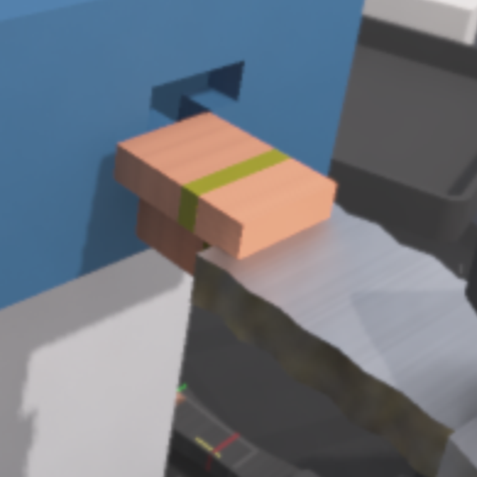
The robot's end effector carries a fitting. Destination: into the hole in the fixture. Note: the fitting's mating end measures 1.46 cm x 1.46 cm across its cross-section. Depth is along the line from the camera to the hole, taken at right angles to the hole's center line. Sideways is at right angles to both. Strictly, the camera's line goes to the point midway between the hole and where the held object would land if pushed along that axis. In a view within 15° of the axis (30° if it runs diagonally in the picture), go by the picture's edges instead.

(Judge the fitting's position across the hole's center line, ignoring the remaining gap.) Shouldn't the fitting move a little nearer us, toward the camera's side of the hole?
No
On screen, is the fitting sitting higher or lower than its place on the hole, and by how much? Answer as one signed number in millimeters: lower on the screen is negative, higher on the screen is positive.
-7.4 mm
